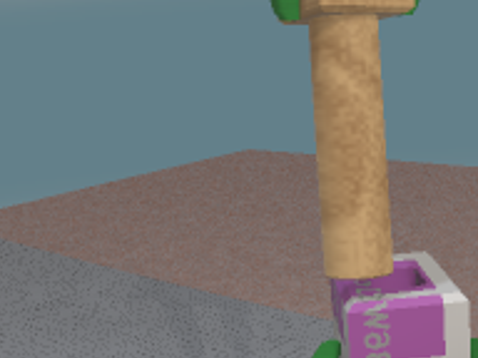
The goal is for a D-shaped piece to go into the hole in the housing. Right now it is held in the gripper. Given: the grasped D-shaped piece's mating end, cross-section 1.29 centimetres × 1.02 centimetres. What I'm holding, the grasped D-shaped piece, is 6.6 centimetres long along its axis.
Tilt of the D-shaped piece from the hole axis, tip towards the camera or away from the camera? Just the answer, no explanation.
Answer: towards

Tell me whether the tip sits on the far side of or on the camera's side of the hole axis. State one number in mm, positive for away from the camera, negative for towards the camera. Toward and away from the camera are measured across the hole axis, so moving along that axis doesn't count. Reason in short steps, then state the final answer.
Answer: Tip at [360, 273], hole at [396, 276]
Gap along the axis ≈ 3.5 mm
Pushed straight in, it lands at [362, 292]
Its miss has a component of 13.3 px towards the camera
Scale that way ≈ 1.56 px/mm
Offset = 13.3 / 1.56 = 8.5 mm
So: -8.5

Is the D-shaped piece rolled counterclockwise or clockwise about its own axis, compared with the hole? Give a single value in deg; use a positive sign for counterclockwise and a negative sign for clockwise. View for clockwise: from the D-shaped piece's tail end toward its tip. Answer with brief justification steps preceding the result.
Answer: Across its tip, its midline runs from [335, 277] to [385, 269]
Matched to the hole, that would run from [332, 275] to [389, 270]
So it's rolled about 21° counterclockwise
So: 21
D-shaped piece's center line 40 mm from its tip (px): [346, 48]
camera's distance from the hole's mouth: 16.4 cm
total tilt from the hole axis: 6°
